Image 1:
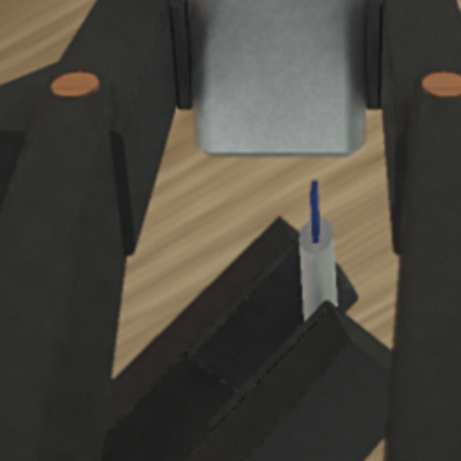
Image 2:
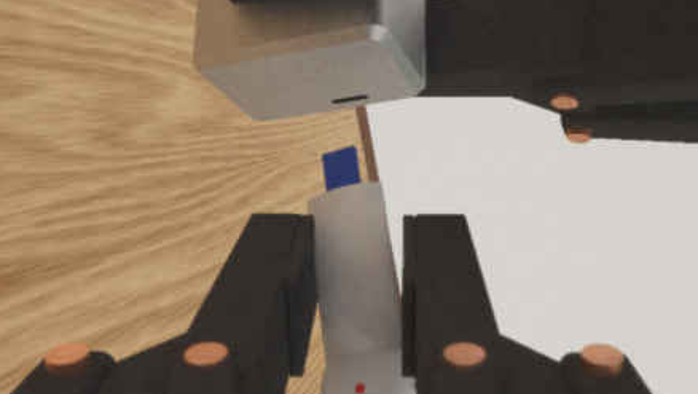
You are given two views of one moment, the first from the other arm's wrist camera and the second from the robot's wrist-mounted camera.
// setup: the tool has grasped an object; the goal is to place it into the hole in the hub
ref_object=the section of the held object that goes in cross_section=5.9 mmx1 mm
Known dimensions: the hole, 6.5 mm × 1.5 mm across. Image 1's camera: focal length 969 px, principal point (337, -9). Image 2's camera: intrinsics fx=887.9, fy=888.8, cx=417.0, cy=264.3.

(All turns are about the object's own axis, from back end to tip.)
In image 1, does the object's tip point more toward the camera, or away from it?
Toward
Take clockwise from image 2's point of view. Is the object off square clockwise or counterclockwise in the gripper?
Counterclockwise
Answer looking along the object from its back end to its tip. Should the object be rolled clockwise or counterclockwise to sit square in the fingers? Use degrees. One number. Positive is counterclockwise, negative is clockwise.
-21
